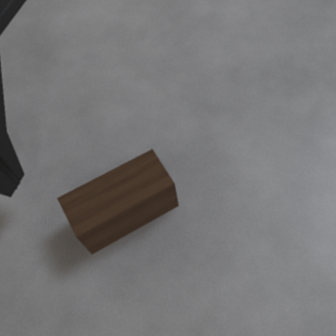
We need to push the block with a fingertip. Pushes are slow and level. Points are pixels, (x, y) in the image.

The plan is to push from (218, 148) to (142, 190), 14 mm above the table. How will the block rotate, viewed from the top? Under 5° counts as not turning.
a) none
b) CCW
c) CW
a
